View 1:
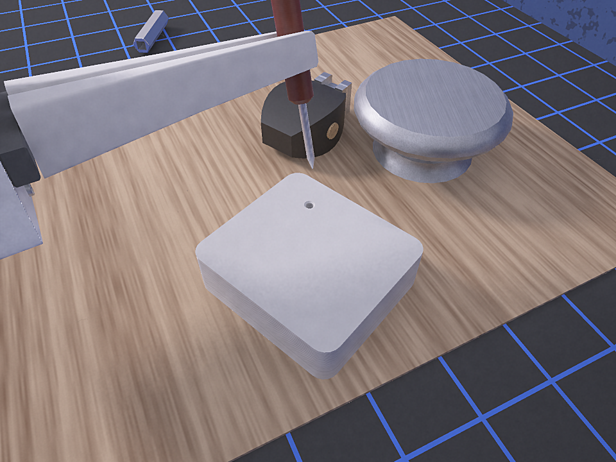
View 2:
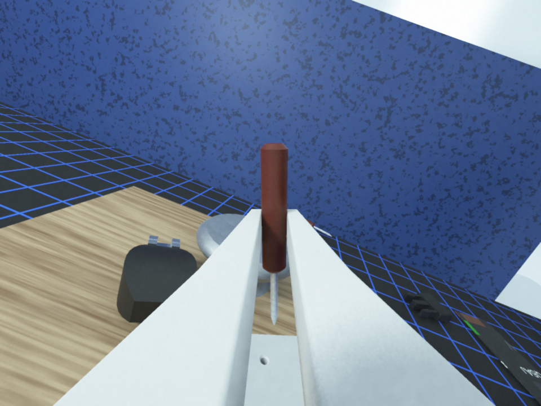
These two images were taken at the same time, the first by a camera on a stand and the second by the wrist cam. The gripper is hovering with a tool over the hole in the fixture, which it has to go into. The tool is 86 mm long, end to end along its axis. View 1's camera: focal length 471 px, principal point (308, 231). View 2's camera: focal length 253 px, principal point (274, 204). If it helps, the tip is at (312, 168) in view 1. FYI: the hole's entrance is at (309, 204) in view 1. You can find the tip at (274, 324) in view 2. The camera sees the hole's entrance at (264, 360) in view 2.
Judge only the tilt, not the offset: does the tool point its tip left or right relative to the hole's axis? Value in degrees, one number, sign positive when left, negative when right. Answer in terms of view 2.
-19.8

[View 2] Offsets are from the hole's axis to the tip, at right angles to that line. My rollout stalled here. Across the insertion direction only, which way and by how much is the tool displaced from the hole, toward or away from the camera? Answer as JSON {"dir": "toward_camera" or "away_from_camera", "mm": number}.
{"dir": "away_from_camera", "mm": 2}

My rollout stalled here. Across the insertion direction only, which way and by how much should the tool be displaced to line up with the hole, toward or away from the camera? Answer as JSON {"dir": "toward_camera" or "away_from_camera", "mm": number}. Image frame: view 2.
{"dir": "toward_camera", "mm": 2}

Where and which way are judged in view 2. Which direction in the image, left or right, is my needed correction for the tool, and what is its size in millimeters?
Right, 3 mm

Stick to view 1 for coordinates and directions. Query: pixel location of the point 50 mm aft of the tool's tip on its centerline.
(293, 52)

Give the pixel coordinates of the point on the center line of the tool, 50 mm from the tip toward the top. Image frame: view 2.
(274, 228)

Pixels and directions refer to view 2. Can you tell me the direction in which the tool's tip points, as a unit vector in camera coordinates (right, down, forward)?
[0.00, 0.96, 0.28]

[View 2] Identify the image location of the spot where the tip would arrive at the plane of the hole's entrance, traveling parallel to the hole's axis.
(260, 353)

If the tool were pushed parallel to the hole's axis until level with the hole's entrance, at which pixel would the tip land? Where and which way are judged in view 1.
(312, 199)

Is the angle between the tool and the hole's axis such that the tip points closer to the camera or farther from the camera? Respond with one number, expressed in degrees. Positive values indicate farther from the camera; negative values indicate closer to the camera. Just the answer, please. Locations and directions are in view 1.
-18.1
